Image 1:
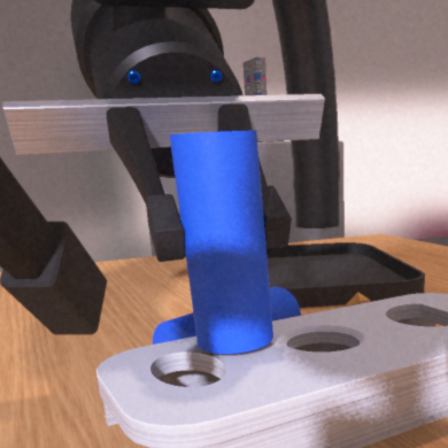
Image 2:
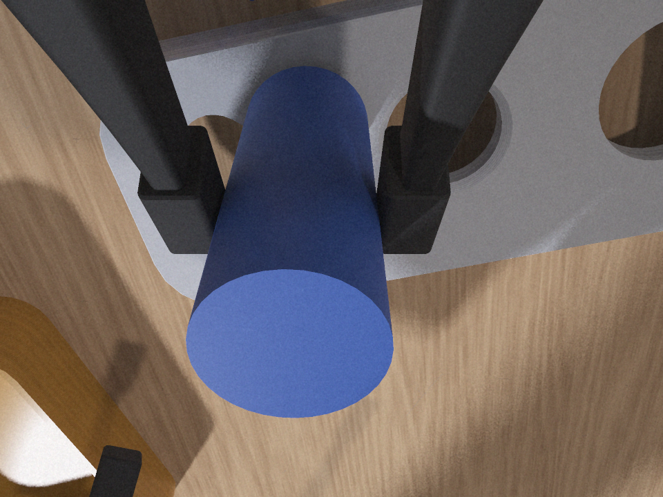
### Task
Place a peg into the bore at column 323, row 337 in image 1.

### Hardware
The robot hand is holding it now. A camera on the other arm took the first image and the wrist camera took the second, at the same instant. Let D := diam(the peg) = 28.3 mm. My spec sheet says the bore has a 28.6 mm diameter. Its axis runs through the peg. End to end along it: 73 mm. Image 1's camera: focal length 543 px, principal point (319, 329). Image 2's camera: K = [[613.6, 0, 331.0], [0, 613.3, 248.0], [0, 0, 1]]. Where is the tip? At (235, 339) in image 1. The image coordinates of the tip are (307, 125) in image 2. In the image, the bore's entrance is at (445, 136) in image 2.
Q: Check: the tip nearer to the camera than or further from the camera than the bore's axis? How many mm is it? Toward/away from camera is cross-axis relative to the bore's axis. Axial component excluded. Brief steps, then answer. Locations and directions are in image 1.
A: Image 1: tip at (235, 339), bore at (323, 337)
Image 2: tip at (307, 125), bore at (445, 136)
Let g be the gap along the axis, d the offset away from image 1's camera, and s the offset to the right in image 1
s ≈ -33.3 mm
In image 1 it looks -0.2 mm out along the axis: 0.95 g + 0.32 d + 0.03 s = -0.2
In image 2 it looks -16.3 mm out along the axis: 0.46 g - 0.63 d + 0.63 s = -16.3
Solving: g = 2.7 mm, d = -5.5 mm
Final answer: 5.5 mm nearer

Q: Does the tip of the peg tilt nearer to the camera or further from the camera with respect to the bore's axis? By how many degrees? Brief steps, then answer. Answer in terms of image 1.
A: If it were straight, the peg would be seen about 71° from end-on
It's seen about 70° from end-on
Its tail end leans 71 - 70 = 1° nearer to the camera, so its tip points further from the camera
Final answer: 1° further

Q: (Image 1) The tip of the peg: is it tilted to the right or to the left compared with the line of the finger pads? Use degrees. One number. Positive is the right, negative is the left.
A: 0
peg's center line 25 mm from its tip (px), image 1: (228, 274)
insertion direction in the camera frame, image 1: [0.02, 0.95, 0.31]
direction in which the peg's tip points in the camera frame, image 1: [0.05, 0.94, 0.33]
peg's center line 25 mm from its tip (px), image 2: (303, 178)
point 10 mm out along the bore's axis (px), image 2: (453, 155)
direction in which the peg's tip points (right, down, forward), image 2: [0.00, -0.59, 0.81]
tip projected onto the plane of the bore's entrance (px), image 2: (307, 121)
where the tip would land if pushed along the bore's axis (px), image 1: (236, 346)

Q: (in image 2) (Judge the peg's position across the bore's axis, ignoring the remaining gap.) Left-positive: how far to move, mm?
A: -31.1 mm
